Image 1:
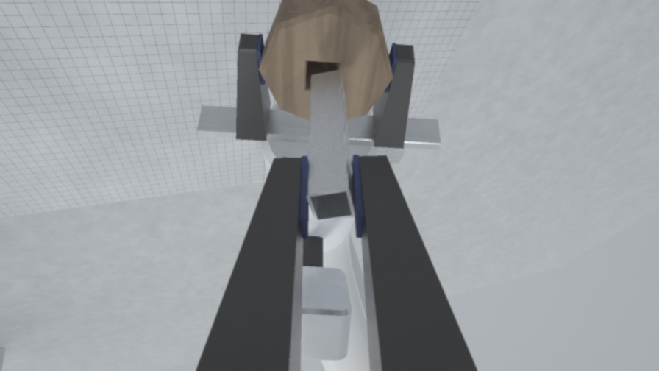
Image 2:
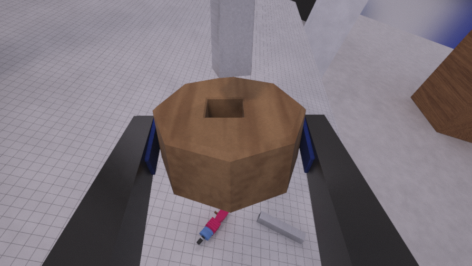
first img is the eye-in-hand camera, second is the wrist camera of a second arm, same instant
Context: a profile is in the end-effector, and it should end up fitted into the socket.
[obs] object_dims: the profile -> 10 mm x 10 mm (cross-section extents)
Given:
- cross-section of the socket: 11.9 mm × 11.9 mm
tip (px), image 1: (328, 85)
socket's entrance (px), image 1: (322, 77)
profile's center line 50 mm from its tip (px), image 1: (331, 191)
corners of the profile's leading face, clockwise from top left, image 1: (310, 75), (340, 69), (345, 95), (317, 100)
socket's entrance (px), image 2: (224, 106)
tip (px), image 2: (231, 71)
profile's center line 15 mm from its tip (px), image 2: (231, 18)
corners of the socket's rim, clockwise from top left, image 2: (207, 97), (242, 97), (244, 116), (204, 116)
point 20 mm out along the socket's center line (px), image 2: (223, 43)
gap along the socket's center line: 10.4 mm
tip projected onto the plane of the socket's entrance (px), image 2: (231, 101)
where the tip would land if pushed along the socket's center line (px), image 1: (328, 68)

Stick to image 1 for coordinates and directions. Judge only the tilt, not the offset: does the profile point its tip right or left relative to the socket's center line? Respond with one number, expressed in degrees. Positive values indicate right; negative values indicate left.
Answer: -1.1

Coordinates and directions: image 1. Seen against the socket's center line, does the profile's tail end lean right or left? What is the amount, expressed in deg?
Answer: right, 1.1°

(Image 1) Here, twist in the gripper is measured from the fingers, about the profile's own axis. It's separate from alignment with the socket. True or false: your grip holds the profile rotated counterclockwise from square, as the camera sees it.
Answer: True

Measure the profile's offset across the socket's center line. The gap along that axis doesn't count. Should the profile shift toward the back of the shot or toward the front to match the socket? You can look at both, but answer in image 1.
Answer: Toward the back

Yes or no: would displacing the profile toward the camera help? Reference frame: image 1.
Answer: No

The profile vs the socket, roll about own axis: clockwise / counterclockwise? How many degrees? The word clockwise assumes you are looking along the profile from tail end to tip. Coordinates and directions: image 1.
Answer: counterclockwise, 15.1°

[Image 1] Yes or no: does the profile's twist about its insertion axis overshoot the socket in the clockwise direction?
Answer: No

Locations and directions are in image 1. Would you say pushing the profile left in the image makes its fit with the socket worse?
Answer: No

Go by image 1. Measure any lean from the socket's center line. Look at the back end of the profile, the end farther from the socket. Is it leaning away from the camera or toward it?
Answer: Toward it

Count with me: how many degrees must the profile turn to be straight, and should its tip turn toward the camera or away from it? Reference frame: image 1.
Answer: 4.2 degrees, toward the camera.
